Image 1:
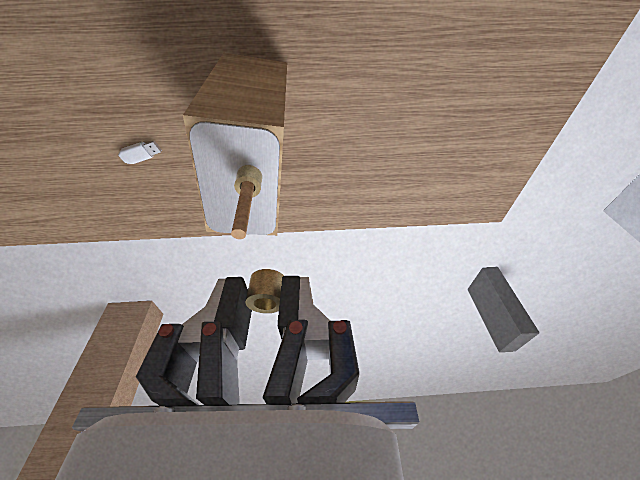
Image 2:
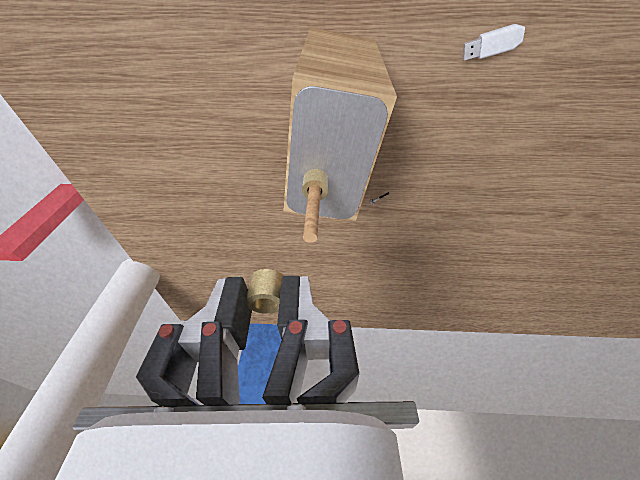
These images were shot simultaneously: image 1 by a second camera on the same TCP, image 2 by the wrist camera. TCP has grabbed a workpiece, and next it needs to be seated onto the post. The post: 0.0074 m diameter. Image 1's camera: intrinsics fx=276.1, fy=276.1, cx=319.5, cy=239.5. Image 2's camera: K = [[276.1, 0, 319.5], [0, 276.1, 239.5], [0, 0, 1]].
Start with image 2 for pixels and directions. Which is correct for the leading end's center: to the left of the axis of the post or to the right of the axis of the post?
Left

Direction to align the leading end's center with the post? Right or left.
Right
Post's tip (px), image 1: (238, 234)
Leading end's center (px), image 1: (268, 279)
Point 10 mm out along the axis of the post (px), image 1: (235, 249)
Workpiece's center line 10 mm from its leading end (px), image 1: (265, 298)
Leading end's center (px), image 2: (268, 279)
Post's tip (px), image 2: (310, 237)
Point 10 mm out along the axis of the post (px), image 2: (308, 252)
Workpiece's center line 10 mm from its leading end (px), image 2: (265, 298)
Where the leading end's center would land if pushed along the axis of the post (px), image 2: (277, 235)
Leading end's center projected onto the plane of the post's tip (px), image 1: (271, 234)
